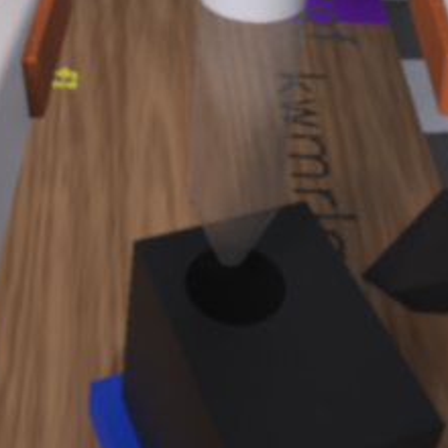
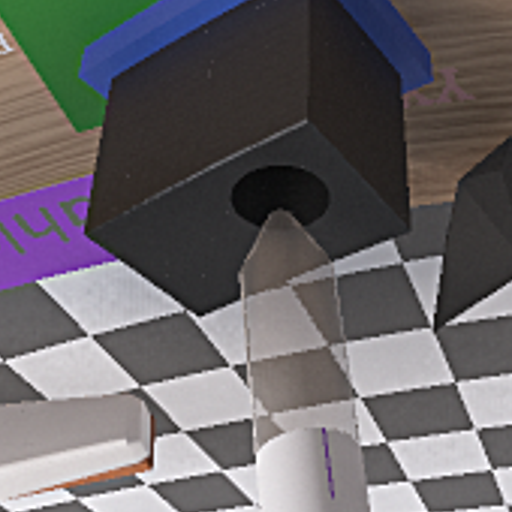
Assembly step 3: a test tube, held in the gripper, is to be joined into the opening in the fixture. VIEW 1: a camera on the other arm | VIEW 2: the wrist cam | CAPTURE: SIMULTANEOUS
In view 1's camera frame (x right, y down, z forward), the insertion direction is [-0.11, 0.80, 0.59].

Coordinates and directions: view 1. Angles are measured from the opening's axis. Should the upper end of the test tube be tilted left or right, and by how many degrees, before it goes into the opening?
Right, 3 degrees

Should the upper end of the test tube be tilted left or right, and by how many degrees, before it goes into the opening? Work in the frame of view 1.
Right, 3 degrees

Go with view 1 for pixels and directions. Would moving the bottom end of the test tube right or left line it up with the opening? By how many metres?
Right, 0.0018 m

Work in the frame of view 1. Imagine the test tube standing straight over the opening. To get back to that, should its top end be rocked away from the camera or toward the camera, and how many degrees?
Toward the camera, 6 degrees.

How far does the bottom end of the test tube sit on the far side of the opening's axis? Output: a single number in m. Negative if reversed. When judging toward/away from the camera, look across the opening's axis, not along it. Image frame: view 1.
0.0002
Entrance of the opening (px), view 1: (235, 284)
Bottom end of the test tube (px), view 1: (230, 258)
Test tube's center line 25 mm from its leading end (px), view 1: (239, 153)
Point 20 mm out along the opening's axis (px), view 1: (247, 213)
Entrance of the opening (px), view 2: (280, 198)
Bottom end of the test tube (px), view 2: (279, 217)
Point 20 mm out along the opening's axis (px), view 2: (278, 273)
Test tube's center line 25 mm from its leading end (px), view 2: (291, 310)
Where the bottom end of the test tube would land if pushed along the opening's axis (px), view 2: (280, 192)
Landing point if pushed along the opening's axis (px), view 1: (226, 281)

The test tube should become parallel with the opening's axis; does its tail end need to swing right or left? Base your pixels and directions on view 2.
Left
